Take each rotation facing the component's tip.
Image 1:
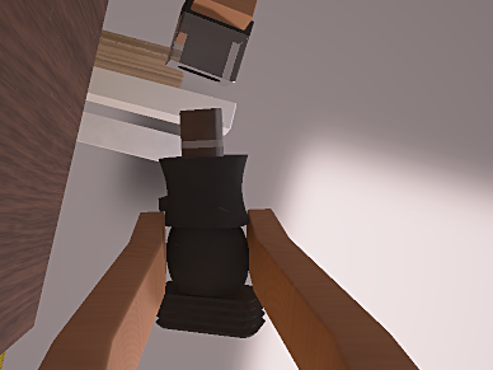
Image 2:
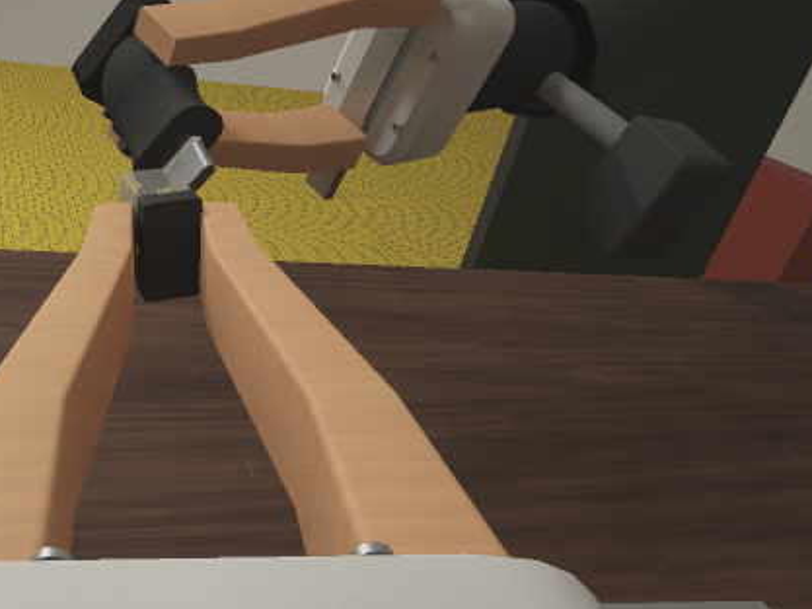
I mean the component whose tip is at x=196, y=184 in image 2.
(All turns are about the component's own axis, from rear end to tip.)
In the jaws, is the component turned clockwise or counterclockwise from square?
clockwise
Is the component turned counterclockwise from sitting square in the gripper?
no
